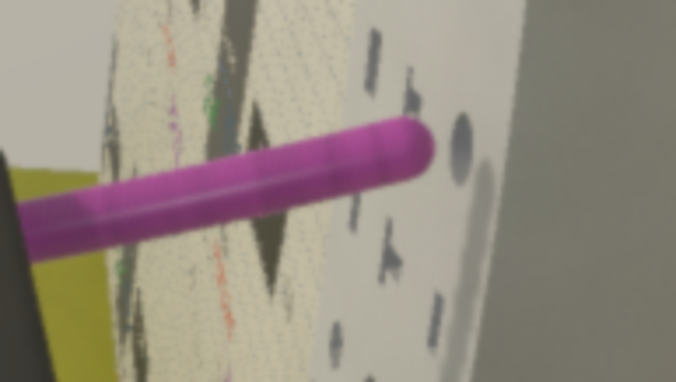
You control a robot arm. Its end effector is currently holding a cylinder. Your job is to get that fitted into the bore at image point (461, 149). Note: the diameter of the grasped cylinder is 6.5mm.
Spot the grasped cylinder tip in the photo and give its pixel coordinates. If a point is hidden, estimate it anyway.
(434, 140)
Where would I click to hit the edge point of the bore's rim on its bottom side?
(459, 187)
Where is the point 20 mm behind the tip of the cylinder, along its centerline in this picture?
(234, 188)
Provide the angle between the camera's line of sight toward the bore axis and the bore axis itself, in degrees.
72°
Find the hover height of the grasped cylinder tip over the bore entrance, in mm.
5.7 mm
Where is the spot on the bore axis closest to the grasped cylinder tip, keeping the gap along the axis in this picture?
(408, 149)
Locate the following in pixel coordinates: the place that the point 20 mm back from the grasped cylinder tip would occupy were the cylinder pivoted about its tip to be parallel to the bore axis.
(233, 135)
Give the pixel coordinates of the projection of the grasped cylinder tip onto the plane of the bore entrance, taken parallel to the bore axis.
(489, 141)
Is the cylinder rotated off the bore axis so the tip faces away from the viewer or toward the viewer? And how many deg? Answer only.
Toward, 12°
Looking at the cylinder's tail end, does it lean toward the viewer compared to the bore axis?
No
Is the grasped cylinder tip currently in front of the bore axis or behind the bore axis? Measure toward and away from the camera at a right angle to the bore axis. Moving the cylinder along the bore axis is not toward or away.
In front
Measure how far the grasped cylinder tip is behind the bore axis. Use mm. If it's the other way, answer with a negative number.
-8.8
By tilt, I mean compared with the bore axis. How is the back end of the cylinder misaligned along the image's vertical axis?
Tilted down
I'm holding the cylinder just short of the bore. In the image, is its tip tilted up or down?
Up
